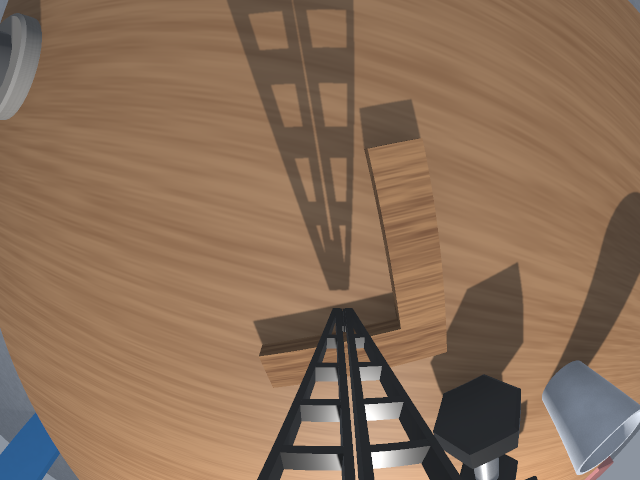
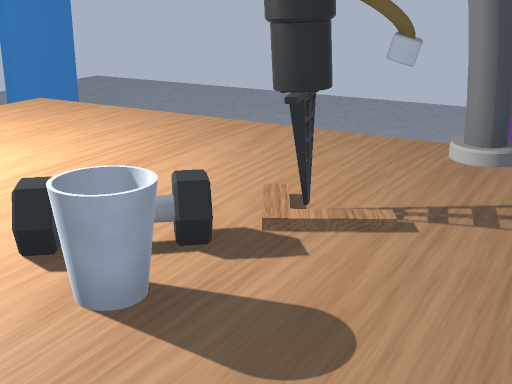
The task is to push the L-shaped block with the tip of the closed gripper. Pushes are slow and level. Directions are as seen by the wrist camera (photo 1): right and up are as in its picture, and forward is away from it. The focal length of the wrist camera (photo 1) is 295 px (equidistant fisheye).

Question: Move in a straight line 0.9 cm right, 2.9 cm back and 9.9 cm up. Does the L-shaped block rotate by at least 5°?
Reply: No.

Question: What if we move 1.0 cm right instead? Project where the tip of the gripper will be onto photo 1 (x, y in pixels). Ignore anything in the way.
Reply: (359, 311)
